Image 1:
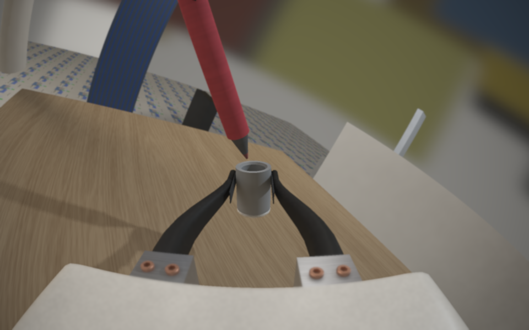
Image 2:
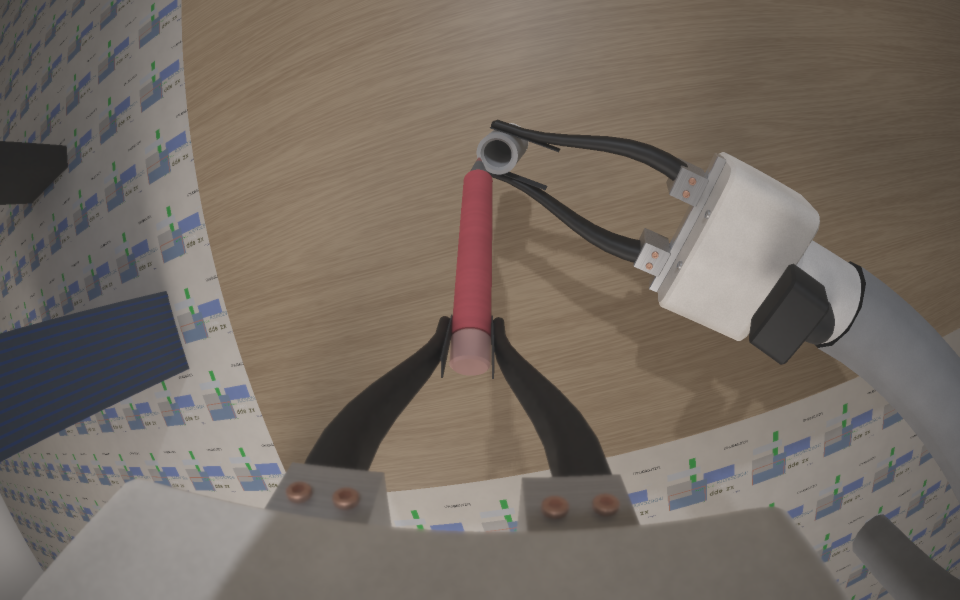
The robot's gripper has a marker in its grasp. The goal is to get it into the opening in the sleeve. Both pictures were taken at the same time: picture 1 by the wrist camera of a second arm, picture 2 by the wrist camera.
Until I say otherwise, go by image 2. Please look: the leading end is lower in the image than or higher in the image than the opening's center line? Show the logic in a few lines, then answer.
Leading end at [479, 158], opening at [497, 154]
Gap along the axis ≈ 2.8 mm
Pushed straight in, it lands at [480, 157]
Its miss has a component of 4.0 px toward the bottom of the picture
Scale that way ≈ 1.67 px/mm
Offset = 4.0 / 1.67 = 2.4 mm
So: Lower
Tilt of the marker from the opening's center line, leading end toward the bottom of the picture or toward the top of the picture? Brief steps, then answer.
Leading end at [479, 158]
50 mm back along its center line: [476, 218]
If it were straight, that would be at [448, 187]
The difference has a component of 31.4 px toward the bottom of the picture
At about 1.95 px/mm, that's 31.4 / 1.95 = 16.1 mm
Its tail end leans asin(16.1 / 50) = 19° that way, so its leading end points toward the top of the picture
So: Up
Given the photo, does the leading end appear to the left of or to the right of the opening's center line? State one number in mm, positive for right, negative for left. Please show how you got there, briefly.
Leading end at [479, 158], opening at [497, 154]
Gap along the axis ≈ 2.8 mm
Pushed straight in, it lands at [480, 157]
Its miss has a component of 16.4 px left
Scale that way ≈ 1.71 px/mm
Offset = 16.4 / 1.71 = 9.6 mm
So: -9.6
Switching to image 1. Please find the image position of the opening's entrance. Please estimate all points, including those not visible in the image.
[253, 166]
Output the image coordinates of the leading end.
[247, 158]
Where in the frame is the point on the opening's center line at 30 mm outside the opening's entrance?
[253, 122]
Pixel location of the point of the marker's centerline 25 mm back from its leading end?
[236, 128]
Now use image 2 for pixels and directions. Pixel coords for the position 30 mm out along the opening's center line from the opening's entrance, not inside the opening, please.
[482, 169]
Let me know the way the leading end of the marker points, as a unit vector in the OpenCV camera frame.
[0.03, -0.81, 0.59]
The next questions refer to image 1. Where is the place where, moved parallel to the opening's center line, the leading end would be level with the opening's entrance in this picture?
[247, 162]
